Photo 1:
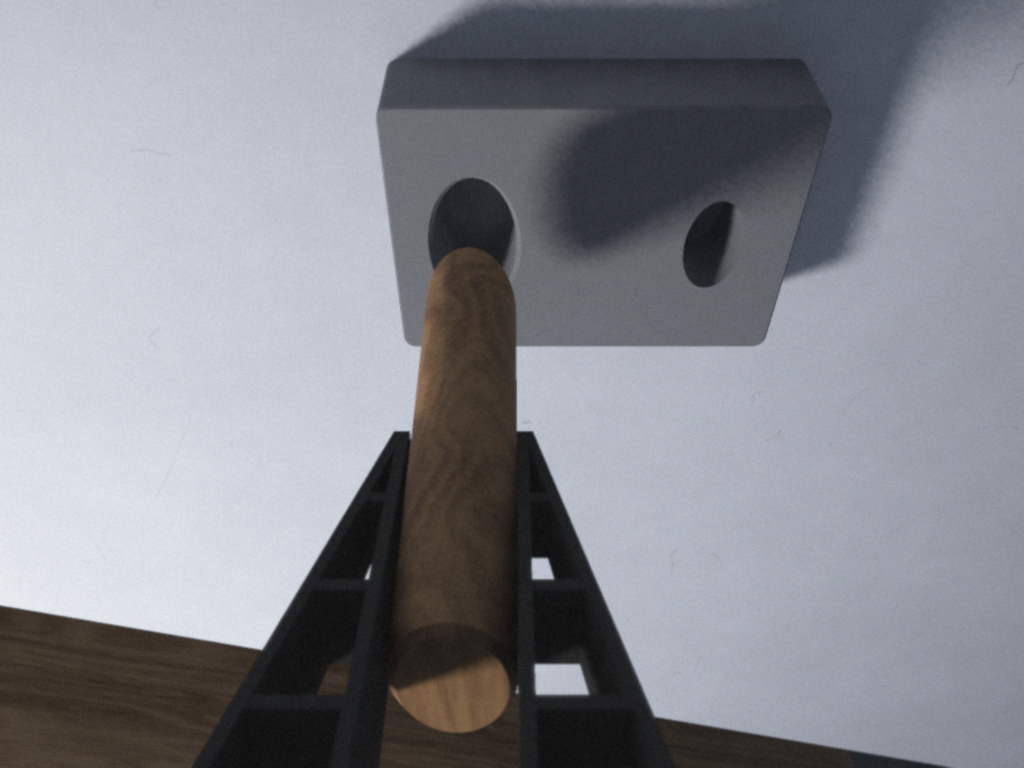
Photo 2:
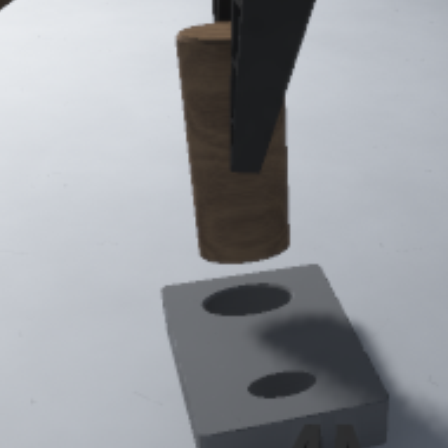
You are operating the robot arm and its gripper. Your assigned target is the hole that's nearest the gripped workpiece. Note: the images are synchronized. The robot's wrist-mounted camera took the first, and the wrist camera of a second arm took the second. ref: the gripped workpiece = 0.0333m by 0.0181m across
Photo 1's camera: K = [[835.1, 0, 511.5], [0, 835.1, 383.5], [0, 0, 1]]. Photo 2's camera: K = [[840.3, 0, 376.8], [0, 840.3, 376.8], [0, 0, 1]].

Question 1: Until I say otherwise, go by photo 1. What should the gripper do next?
It's lined up and straight, so push it straight in.
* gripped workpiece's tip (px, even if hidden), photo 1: (471, 310)
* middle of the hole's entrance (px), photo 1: (474, 246)
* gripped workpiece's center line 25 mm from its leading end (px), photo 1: (466, 401)
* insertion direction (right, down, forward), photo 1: [0.00, -0.73, 0.69]
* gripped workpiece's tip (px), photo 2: (245, 251)
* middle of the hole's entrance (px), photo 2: (248, 299)
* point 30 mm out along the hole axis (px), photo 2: (243, 230)
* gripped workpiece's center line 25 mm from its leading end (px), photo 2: (240, 189)
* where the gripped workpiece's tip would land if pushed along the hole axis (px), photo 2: (248, 299)
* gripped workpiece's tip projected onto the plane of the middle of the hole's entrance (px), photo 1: (474, 246)

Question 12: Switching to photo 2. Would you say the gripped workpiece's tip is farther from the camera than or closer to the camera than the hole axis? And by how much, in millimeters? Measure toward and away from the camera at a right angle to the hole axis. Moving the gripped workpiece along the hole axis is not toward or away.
0 mm
